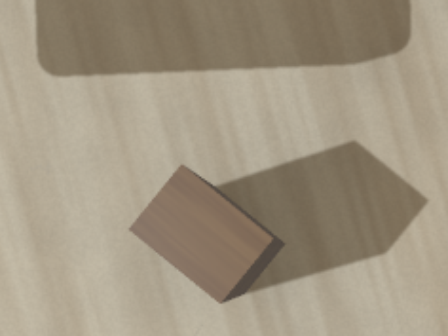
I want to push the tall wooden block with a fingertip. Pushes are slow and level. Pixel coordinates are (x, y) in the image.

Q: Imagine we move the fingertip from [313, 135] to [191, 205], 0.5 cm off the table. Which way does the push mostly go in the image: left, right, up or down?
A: left

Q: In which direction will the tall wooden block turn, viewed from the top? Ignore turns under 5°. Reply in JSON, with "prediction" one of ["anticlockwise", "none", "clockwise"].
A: {"prediction": "anticlockwise"}
